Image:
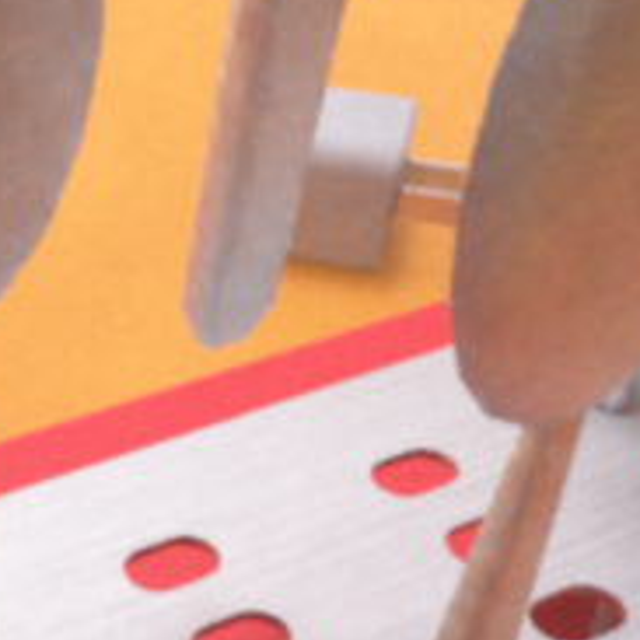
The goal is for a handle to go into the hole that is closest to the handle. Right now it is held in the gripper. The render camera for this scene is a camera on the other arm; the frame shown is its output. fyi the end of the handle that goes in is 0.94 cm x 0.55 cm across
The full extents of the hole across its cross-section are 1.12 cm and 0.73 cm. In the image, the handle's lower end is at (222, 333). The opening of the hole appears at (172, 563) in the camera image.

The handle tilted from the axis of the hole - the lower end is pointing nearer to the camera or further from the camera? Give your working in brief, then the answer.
Lower end at (222, 333)
30 mm back along its center line: (284, 28)
If it were straight, that would be at (264, 3)
The difference has a component of 19.4 px nearer to the camera
At about 5.03 px/mm, that's 19.4 / 5.03 = 3.9 mm
Its tail end leans asin(3.9 / 30) = 7° that way, so its lower end points further from the camera
Answer: Further
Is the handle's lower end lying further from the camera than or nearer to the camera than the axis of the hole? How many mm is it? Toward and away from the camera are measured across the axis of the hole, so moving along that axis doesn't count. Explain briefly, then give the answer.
Lower end at (222, 333), hole at (172, 563)
Gap along the axis ≈ 28.2 mm
Pushed straight in, it lands at (193, 554)
Its miss has a component of 11.0 px further from the camera
Scale that way ≈ 6.25 px/mm
Offset = 11.0 / 6.25 = 1.8 mm
Answer: Further, 1.8 mm
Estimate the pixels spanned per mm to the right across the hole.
9.3
